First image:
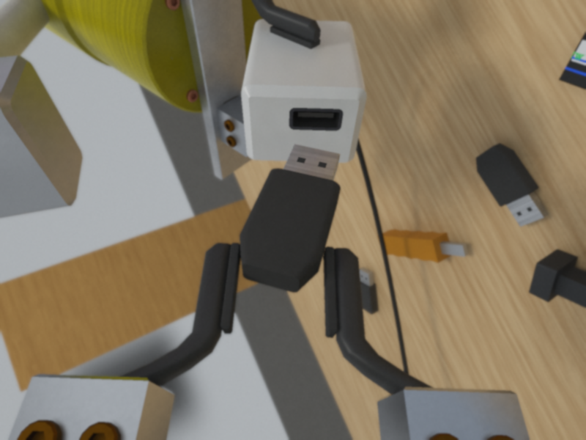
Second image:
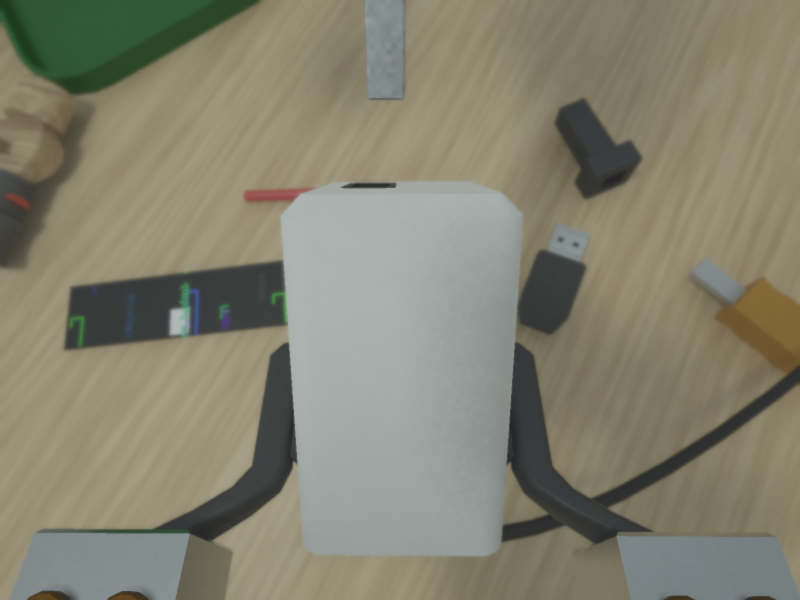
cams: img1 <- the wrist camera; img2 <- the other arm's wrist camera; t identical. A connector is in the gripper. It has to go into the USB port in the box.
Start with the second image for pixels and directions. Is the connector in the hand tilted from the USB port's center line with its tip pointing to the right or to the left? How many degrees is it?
1° right
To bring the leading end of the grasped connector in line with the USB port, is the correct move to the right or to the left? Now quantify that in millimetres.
2.5 mm left
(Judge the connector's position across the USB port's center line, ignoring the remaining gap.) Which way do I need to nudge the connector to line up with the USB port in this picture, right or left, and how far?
Left, 2.5 mm
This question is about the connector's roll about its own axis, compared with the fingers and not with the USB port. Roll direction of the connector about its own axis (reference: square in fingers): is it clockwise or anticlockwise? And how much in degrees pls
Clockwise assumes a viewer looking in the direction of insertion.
0°
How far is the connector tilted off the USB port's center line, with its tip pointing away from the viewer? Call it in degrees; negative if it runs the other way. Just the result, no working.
15
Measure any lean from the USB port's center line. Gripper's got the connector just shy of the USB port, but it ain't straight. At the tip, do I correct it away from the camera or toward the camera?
Toward
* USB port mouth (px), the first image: (315, 119)
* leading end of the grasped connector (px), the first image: (316, 155)
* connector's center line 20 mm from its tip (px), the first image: (295, 210)
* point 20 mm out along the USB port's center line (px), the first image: (317, 169)
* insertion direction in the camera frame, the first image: [0.02, -0.77, 0.64]
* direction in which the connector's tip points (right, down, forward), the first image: [0.28, -0.73, 0.62]
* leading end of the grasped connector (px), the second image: (388, 92)
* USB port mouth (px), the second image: (370, 185)
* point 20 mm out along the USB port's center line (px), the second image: (368, 24)
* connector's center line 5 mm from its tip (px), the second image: (387, 50)
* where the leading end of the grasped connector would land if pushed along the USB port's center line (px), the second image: (388, 185)
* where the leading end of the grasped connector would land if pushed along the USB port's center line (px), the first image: (315, 127)
